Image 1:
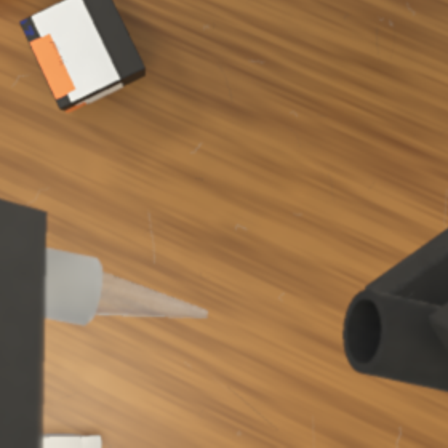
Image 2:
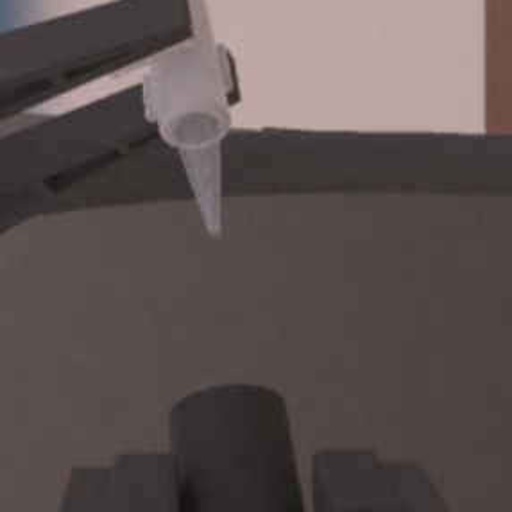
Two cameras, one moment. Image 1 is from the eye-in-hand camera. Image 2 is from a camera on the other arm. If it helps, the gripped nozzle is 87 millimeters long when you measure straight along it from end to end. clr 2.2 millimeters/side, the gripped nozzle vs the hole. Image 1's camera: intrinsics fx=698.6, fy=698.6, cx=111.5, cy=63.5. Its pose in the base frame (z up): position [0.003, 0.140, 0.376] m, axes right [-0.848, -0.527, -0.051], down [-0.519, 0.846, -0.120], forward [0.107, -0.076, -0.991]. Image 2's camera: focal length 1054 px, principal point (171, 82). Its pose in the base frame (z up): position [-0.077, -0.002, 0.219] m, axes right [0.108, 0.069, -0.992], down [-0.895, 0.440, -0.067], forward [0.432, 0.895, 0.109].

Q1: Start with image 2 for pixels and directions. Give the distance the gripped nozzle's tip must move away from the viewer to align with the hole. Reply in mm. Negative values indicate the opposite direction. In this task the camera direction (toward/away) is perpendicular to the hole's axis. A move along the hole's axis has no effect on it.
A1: -4
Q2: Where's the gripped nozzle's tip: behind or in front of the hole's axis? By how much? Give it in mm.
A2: behind, 4 mm
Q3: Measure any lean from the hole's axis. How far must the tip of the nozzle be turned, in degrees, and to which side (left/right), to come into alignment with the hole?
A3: 2 degrees, left
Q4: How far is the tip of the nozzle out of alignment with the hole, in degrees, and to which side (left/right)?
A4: 2 degrees, right
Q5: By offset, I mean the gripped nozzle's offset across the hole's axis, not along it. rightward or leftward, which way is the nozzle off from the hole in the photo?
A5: rightward
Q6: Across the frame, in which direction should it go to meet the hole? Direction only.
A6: left
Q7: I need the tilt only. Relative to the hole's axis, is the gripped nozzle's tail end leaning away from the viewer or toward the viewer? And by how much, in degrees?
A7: away, 1°
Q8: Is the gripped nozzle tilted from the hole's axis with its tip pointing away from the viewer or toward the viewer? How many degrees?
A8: toward, 1°
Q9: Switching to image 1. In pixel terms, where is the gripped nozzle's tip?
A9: (206, 314)
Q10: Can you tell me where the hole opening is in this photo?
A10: (363, 330)
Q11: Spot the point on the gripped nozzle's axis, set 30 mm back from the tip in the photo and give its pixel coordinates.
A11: (62, 285)
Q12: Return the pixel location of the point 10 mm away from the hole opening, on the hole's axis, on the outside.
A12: (318, 320)
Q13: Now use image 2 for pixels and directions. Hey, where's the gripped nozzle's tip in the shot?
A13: (215, 234)
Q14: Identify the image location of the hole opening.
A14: (227, 414)
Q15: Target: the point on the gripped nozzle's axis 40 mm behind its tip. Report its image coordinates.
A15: (184, 64)
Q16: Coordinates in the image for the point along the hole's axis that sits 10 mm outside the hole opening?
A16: (218, 349)
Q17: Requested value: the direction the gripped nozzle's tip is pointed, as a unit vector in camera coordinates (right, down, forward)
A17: [0.12, 0.70, -0.70]
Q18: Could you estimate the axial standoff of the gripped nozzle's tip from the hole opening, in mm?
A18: 33 mm
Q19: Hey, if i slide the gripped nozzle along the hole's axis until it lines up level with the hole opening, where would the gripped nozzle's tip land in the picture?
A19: (242, 425)
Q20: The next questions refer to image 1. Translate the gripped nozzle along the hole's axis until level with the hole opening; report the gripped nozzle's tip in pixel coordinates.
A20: (354, 346)
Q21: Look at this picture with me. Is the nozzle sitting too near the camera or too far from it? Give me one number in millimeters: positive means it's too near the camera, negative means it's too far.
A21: -3 mm
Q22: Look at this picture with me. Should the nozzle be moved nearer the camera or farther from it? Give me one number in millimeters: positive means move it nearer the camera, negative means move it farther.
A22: +3 mm
